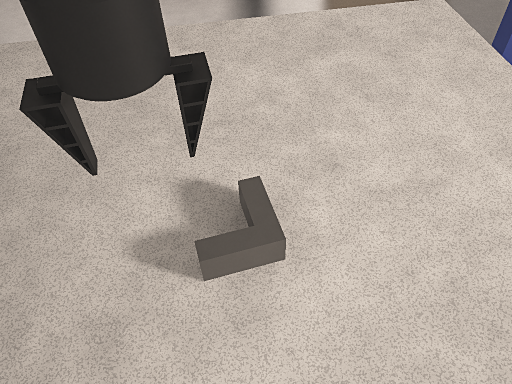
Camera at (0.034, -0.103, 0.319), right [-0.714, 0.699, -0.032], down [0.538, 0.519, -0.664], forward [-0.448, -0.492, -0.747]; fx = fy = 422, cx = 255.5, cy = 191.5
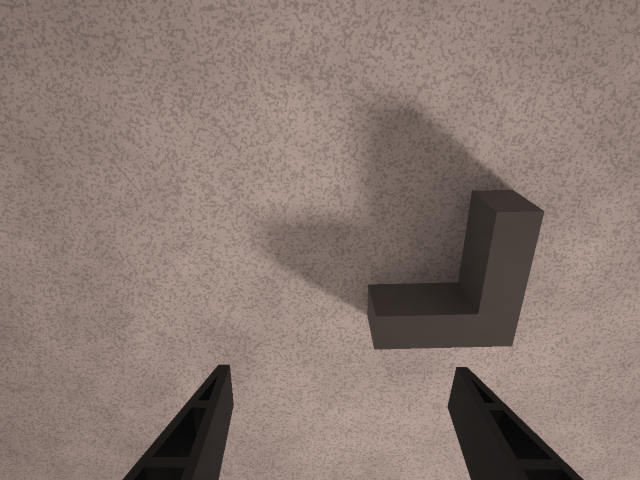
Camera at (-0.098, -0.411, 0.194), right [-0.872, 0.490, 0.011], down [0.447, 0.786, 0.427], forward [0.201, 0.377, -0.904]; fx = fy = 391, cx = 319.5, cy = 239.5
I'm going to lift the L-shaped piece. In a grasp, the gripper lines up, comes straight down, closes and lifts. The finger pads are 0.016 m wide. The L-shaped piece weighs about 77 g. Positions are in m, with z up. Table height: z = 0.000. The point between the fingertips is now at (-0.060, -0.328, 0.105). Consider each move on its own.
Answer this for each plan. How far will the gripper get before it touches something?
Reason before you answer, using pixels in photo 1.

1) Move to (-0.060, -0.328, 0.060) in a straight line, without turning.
Path of the gripper's tip: (143, 158) to (156, 198)
Height above the table: 0.105 m to 0.060 m
Nothing is in the way.
Answer: All the way

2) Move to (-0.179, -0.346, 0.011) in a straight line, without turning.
Path of the gripper's tip: (143, 158) to (249, 158)
Height above the table: 0.105 m to 0.011 m
Nothing is in the way.
Answer: All the way
